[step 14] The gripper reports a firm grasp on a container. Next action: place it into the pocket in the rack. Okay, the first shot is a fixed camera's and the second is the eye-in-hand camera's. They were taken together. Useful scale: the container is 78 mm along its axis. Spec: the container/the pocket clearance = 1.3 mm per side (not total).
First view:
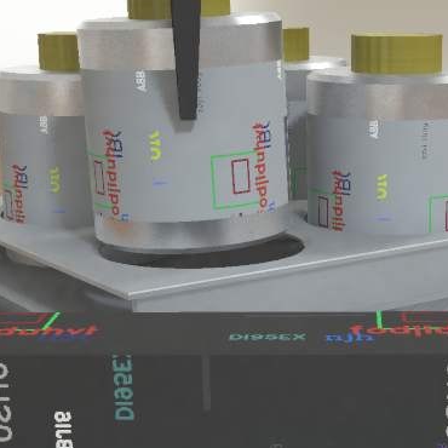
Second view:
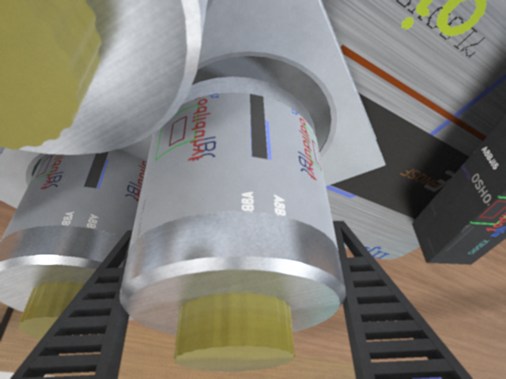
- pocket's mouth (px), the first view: (202, 243)
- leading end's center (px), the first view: (195, 233)
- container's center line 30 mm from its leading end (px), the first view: (188, 137)
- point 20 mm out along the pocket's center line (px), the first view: (200, 179)
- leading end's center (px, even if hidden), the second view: (235, 141)
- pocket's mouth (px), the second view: (249, 133)
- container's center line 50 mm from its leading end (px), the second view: (235, 259)
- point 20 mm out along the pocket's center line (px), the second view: (250, 171)
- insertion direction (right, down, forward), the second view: [-0.03, -0.78, 0.63]
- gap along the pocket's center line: 2 mm
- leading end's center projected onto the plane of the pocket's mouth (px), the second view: (235, 137)
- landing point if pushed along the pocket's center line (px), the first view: (195, 240)
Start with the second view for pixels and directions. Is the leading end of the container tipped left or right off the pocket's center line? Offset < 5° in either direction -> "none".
none
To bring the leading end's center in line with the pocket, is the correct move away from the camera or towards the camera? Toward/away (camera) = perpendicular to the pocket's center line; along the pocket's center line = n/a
towards
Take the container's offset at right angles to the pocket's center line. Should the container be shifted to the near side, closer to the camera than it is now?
Yes
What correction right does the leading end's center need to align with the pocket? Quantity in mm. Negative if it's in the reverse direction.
+5
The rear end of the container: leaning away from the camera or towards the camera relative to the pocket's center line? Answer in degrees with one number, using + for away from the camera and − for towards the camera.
+2
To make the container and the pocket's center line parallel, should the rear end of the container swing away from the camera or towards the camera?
towards
